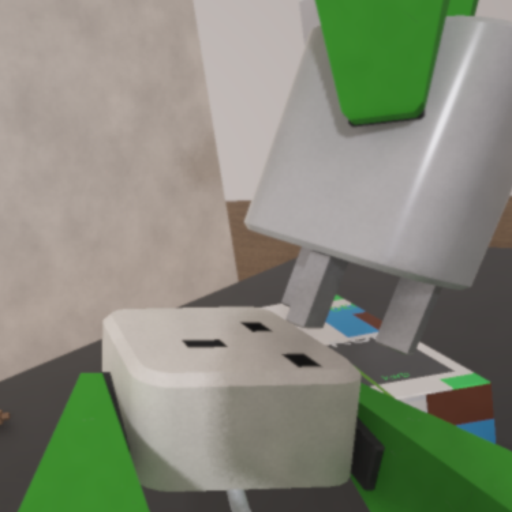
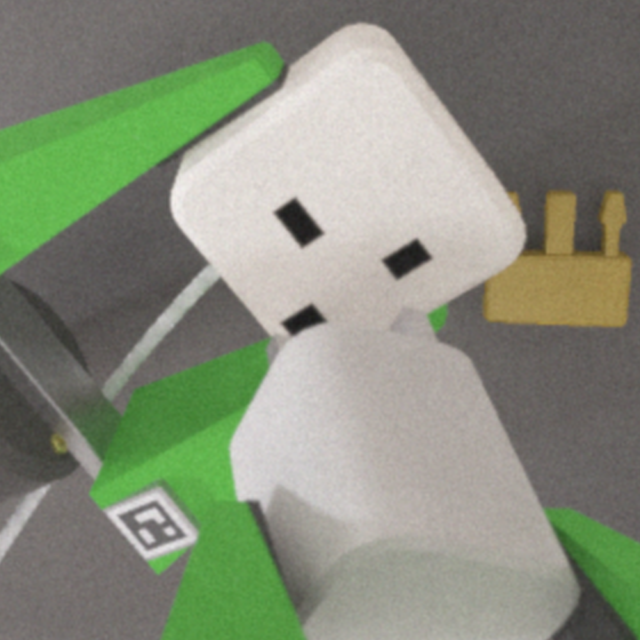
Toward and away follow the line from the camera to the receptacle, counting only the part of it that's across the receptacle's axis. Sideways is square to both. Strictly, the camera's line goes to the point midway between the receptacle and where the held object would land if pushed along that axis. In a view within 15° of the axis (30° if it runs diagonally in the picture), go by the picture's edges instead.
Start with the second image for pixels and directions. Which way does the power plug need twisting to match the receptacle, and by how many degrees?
Clockwise, 32°
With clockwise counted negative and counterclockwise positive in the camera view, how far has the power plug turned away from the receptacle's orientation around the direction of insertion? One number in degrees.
+32°
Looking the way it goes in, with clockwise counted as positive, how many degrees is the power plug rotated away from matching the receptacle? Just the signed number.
-32
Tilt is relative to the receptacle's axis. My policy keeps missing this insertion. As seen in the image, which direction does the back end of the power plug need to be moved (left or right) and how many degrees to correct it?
Left, 8 degrees
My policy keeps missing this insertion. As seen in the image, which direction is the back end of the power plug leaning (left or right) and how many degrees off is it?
Right, 8 degrees
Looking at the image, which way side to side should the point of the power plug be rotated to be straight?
Right
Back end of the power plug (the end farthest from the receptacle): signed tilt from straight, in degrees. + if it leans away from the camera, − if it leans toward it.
14°
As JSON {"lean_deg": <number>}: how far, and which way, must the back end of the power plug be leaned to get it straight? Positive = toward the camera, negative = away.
{"lean_deg": 14}
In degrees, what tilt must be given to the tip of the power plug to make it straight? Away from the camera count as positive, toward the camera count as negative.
+14°
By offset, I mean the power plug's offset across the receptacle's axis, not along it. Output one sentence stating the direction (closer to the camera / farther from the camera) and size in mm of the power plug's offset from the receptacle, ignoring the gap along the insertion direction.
The power plug is 17.0 mm farther from the camera.
